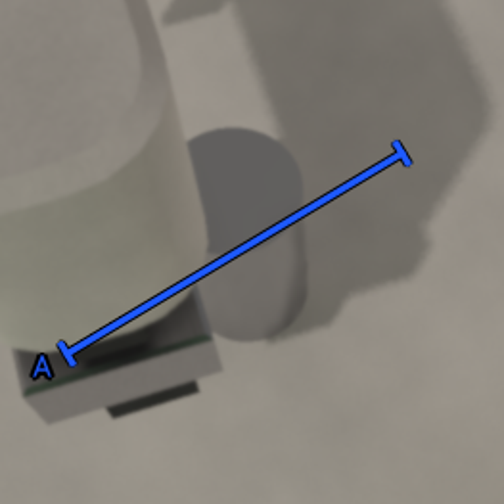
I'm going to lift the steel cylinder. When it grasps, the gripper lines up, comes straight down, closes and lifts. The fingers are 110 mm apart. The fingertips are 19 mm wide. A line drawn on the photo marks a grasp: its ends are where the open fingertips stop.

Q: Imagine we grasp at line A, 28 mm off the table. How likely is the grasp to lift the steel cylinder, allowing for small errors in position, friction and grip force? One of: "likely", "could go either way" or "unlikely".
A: likely
